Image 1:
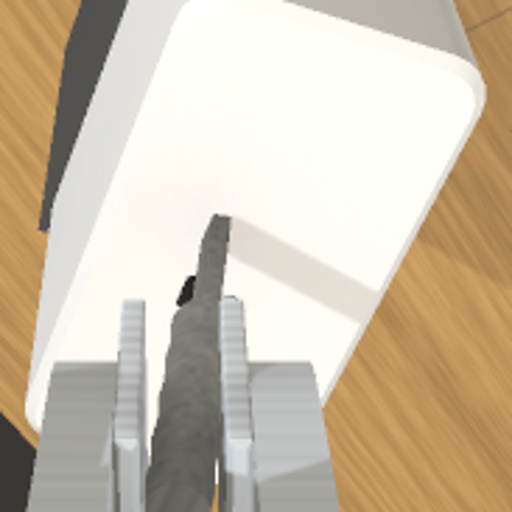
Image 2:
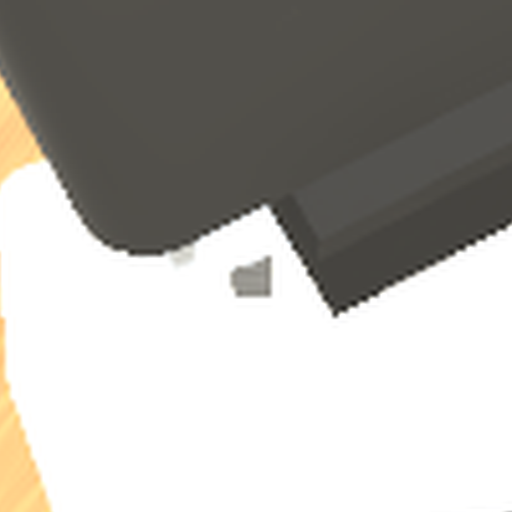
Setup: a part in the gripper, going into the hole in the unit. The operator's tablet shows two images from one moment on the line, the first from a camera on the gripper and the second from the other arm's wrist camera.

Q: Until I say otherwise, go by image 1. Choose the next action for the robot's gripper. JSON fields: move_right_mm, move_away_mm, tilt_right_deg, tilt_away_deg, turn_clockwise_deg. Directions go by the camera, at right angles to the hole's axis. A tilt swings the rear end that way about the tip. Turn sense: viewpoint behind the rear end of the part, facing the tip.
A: {"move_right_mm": -2.4, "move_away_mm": 7.5, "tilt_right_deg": 6, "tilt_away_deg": 2, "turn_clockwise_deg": 0}
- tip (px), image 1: [215, 230]
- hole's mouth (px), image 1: [191, 292]
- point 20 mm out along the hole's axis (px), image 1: [193, 450]
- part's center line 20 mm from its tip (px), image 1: [195, 376]
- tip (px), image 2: [253, 290]
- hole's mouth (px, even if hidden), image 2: [335, 278]
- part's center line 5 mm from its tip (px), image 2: [250, 268]
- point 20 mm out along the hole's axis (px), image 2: [327, 159]
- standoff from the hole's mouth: 0.2 mm
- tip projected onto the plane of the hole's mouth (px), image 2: [253, 291]
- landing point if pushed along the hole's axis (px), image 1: [215, 228]

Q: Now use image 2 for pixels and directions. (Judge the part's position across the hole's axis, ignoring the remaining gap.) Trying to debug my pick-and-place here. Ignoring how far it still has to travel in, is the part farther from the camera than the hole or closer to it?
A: Closer

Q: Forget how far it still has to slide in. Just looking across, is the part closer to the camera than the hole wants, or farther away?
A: closer
